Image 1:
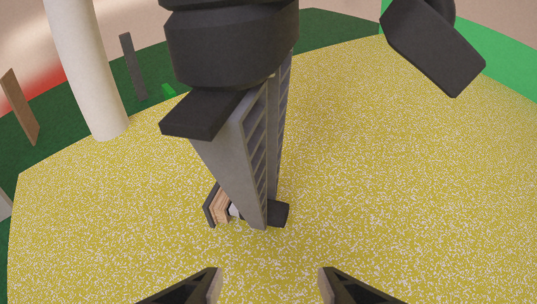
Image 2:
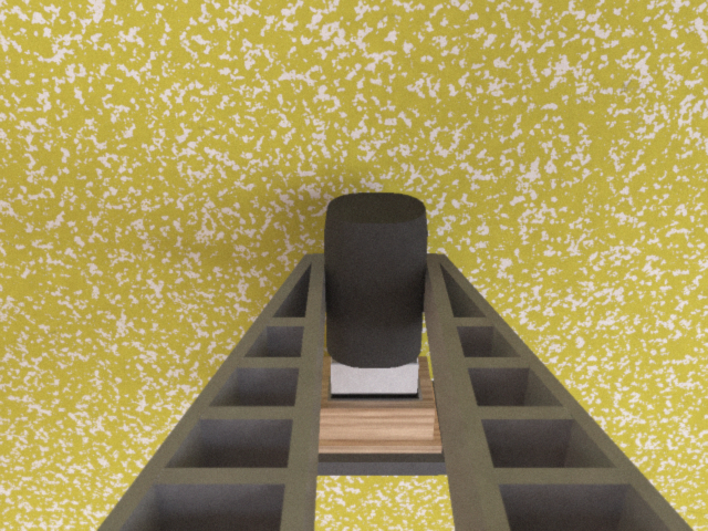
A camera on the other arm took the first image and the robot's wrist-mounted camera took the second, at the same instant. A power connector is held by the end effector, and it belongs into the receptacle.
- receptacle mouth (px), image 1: [232, 204]
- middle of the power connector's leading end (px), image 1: [234, 204]
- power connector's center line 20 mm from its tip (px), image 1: [256, 209]
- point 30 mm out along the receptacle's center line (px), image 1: [266, 212]
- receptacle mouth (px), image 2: [374, 381]
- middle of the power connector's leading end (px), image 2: [373, 377]
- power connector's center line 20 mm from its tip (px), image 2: [374, 307]
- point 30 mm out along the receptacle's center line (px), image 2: [376, 275]
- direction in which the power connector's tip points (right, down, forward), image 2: [0.00, 0.87, 0.49]
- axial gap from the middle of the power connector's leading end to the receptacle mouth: 1.5 mm
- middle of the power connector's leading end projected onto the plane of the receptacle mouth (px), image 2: [373, 381]
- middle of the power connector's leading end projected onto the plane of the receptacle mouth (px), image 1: [232, 204]

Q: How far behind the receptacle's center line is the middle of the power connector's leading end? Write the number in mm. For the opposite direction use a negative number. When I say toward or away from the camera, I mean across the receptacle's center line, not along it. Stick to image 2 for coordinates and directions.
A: -0.2
